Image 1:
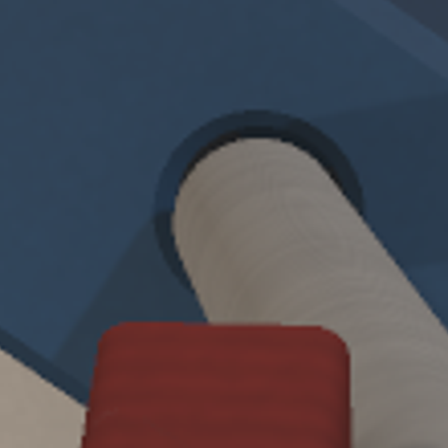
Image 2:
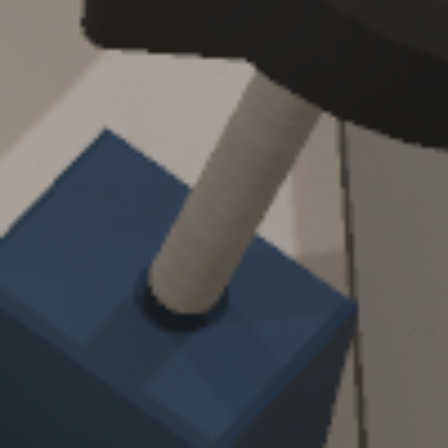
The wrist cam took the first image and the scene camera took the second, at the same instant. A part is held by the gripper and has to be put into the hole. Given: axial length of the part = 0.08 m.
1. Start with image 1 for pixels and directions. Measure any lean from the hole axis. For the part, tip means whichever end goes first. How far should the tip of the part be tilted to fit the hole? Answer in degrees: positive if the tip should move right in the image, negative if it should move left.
+10.3°
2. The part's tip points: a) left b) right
a
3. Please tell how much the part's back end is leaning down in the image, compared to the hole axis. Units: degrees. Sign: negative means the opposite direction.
-1.7
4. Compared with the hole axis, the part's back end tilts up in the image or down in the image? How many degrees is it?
up, 1.7°
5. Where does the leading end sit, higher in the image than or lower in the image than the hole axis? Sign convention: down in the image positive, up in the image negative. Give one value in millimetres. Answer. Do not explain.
-0.1
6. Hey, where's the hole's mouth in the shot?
x=259, y=214
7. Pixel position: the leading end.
x=256, y=219
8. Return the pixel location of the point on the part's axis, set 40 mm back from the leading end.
x=369, y=411
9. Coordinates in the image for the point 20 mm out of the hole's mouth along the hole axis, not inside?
x=221, y=310
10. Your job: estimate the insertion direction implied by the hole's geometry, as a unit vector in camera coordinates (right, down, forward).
[0.08, -0.18, 0.98]
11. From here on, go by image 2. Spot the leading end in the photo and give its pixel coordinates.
x=183, y=285
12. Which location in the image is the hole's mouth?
x=182, y=294
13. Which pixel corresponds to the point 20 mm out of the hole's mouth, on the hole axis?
x=200, y=197
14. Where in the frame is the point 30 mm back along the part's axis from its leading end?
x=264, y=136
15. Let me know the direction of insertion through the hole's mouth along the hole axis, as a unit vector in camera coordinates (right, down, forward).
[0.03, 0.42, 0.91]
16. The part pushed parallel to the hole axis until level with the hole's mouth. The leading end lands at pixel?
x=182, y=293
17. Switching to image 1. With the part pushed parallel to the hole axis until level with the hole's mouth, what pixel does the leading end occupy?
x=259, y=212
